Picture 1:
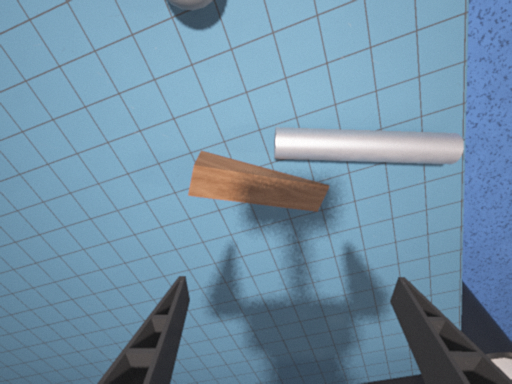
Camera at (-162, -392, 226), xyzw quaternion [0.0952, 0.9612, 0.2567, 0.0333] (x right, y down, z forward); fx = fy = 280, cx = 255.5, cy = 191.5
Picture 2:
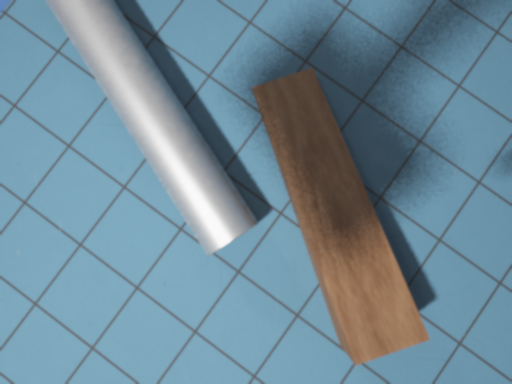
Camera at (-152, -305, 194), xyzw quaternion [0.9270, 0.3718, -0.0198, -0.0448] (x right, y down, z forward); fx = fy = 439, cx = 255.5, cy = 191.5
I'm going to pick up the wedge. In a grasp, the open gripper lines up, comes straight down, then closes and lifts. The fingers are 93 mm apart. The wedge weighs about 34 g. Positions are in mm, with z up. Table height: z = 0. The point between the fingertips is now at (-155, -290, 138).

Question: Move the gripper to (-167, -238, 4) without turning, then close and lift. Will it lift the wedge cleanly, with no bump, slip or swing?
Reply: No.

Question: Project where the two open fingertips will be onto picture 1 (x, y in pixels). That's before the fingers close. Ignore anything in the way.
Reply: (248, 212) and (346, 212)

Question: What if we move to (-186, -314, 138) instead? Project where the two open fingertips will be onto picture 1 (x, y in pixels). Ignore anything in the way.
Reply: (243, 237) and (477, 238)

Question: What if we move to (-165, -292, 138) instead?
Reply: (207, 282) and (417, 284)

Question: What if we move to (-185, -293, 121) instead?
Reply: (251, 247) and (442, 248)

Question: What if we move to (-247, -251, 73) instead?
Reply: (354, 234) and (491, 234)
